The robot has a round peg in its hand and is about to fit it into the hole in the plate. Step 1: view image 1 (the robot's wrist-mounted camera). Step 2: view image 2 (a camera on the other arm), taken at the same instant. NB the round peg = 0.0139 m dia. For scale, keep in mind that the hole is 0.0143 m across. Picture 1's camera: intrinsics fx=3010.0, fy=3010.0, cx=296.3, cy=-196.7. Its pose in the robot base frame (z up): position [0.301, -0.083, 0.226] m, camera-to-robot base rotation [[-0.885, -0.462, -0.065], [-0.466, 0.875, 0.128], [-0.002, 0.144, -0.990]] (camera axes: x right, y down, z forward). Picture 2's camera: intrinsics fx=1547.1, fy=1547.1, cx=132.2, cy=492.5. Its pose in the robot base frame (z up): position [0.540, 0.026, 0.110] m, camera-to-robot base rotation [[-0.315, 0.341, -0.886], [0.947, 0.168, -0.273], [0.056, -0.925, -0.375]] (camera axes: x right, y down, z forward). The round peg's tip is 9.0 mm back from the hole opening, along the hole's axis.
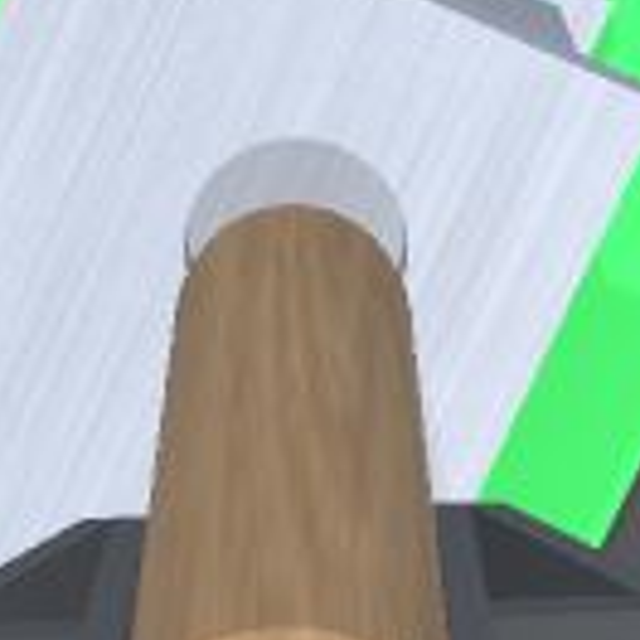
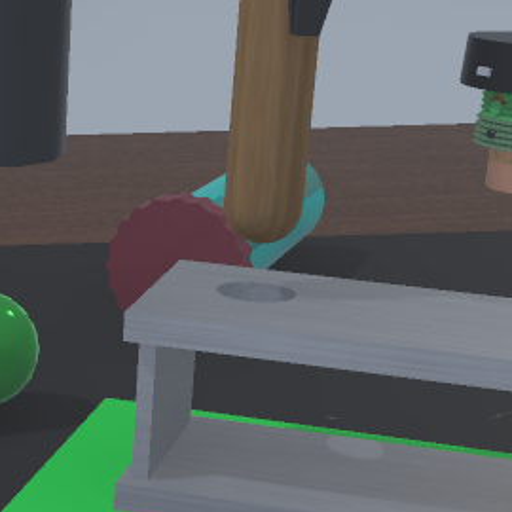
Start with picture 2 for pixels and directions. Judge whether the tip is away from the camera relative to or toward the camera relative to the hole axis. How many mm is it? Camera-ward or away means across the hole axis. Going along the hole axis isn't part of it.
0 mm

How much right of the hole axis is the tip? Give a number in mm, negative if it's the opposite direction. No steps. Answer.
0

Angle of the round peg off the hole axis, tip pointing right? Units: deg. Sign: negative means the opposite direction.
0
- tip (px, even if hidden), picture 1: (293, 288)
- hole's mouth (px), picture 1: (295, 247)
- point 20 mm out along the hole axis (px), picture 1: (295, 349)
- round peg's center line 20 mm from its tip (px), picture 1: (292, 401)
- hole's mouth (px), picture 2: (256, 291)
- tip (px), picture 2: (259, 242)
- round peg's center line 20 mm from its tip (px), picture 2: (270, 127)
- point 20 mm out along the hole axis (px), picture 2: (266, 180)
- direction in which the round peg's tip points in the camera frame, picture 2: [-0.06, 0.93, 0.38]
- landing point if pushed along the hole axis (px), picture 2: (255, 292)
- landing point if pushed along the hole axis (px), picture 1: (293, 245)
